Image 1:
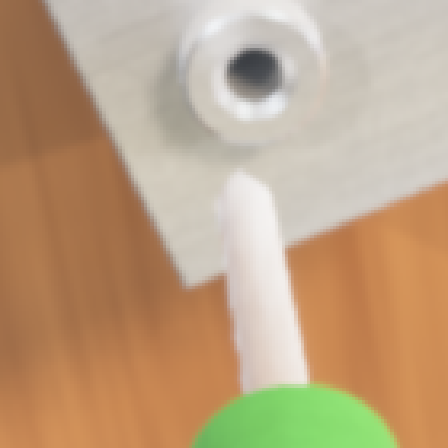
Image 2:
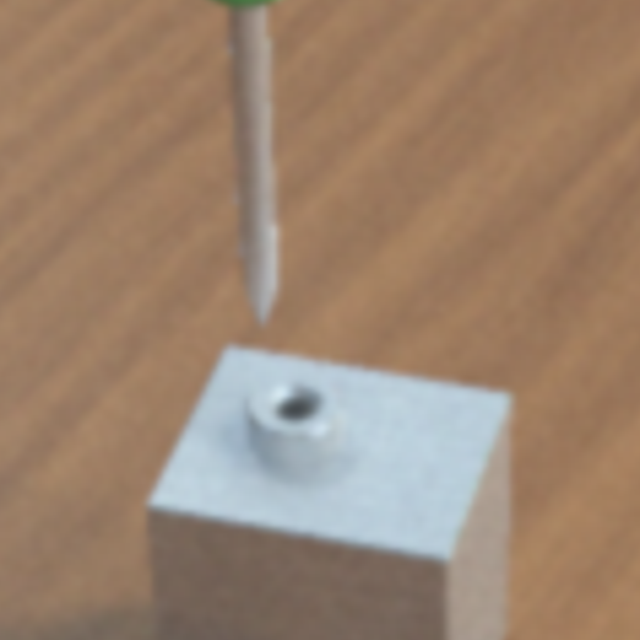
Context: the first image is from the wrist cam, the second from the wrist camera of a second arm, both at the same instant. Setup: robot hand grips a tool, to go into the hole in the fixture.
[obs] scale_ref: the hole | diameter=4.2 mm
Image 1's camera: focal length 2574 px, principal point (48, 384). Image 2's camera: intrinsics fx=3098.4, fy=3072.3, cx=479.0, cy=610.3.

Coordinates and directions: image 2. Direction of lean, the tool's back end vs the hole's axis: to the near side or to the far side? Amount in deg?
0.0°
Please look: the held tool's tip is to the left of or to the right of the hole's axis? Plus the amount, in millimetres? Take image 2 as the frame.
left, 3.0 mm
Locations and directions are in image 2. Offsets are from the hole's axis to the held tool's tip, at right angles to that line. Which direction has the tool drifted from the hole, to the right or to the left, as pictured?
It has drifted to the left.
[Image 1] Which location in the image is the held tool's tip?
(238, 173)
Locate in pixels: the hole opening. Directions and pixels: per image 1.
(254, 79)
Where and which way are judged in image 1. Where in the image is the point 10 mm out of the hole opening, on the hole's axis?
(265, 132)
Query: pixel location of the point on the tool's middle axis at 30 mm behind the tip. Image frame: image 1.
(274, 378)
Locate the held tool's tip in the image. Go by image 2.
(261, 323)
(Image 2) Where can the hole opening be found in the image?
(294, 403)
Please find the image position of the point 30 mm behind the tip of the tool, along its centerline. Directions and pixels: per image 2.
(249, 74)
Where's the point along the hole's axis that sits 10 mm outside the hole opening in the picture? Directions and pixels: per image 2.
(291, 328)
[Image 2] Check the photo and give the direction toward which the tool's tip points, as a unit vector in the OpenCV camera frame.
[-0.01, 0.72, 0.70]
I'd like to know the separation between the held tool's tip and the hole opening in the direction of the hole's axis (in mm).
11.2 mm
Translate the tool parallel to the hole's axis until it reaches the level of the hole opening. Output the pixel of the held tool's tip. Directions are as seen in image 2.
(265, 407)
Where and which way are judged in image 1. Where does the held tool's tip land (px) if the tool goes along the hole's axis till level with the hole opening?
(227, 112)
